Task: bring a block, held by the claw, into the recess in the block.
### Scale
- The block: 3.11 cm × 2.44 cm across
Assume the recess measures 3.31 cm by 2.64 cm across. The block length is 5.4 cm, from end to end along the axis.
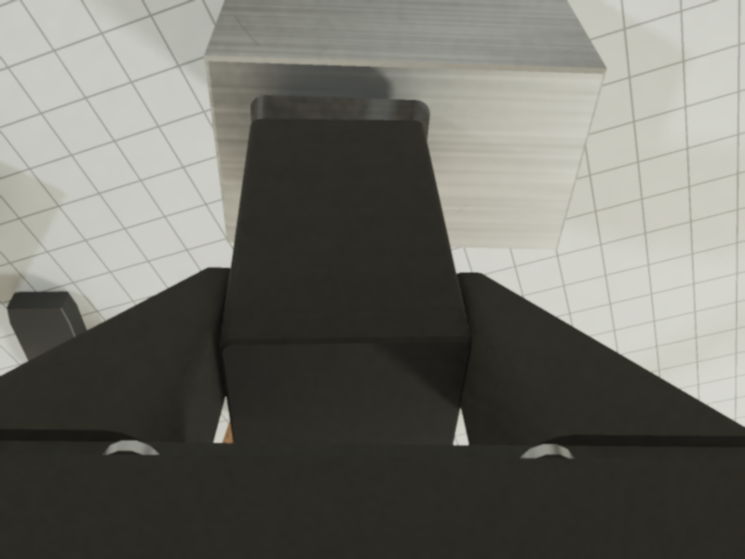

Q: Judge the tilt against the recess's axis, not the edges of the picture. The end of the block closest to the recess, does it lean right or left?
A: It leans left.
